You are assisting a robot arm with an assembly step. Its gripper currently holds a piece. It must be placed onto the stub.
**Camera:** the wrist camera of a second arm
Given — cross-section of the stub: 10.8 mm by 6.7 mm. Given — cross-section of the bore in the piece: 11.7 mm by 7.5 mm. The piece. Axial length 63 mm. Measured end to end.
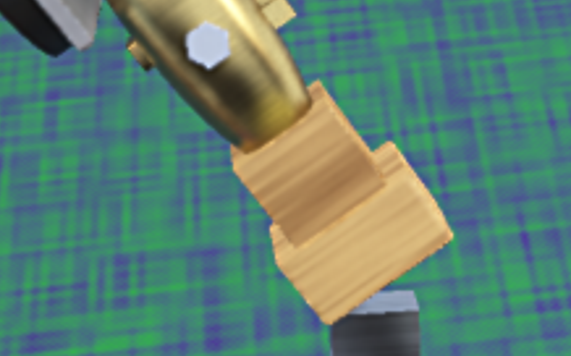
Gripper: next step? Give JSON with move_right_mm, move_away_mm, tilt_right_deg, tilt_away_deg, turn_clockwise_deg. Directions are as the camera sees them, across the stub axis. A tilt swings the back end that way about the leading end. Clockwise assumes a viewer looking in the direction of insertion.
{"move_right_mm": -1.4, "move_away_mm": 0.6, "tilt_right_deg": 33, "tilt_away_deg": 6, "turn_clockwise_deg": 2}
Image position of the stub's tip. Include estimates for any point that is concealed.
(372, 302)
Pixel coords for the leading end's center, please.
(382, 262)
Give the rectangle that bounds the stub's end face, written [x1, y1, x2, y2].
[327, 289, 419, 315]
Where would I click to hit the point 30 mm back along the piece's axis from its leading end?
(233, 67)
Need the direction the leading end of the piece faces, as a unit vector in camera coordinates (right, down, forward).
[0.55, 0.74, 0.39]
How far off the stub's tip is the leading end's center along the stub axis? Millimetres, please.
5.5 mm
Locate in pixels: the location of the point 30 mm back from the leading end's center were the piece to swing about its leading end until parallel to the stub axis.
(374, 16)
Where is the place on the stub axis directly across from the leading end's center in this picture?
(370, 260)
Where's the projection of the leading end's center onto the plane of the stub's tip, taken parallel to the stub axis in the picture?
(384, 304)
